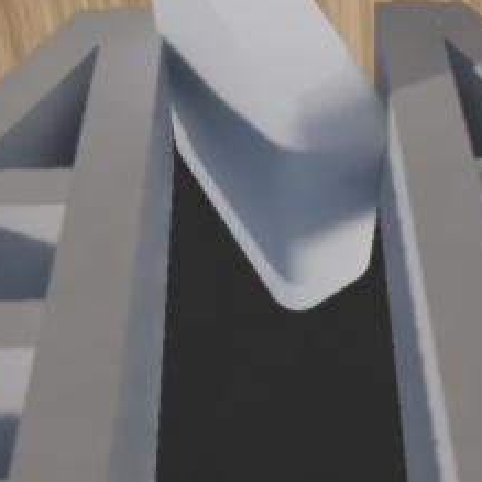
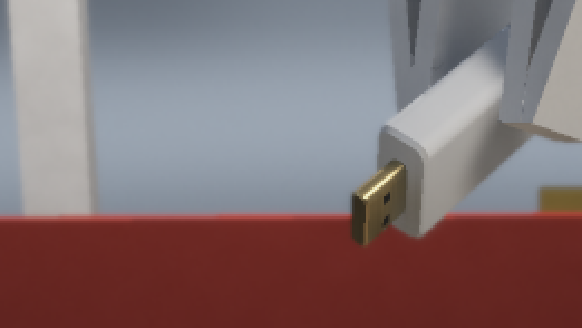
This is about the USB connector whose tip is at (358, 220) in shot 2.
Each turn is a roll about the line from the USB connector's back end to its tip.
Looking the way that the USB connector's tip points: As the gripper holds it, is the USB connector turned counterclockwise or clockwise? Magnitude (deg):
31.3° counterclockwise

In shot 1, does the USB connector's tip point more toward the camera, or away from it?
away

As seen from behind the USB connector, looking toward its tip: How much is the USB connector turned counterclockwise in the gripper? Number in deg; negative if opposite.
31.3

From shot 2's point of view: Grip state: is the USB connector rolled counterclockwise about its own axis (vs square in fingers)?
no

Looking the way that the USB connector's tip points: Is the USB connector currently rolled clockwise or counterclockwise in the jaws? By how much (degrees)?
31.3° counterclockwise

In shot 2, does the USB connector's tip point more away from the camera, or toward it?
toward
